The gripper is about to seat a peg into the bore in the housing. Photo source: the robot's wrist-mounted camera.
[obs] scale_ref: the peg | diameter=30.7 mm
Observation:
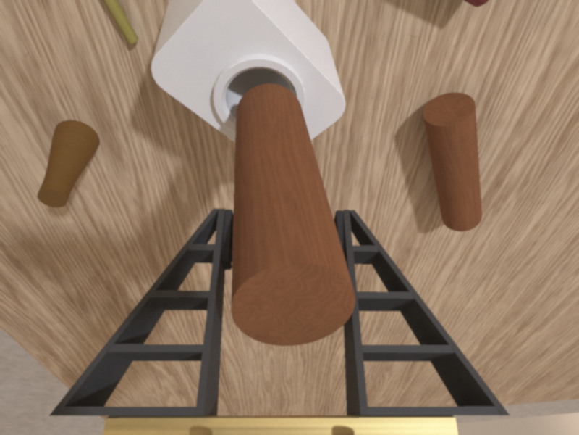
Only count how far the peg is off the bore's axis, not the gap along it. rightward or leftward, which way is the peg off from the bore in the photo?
rightward

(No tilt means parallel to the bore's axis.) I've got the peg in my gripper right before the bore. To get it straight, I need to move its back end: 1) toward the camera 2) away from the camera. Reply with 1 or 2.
2

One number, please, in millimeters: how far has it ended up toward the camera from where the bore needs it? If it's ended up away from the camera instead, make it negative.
-4.8 mm

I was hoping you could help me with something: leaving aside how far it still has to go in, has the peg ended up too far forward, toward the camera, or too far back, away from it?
back
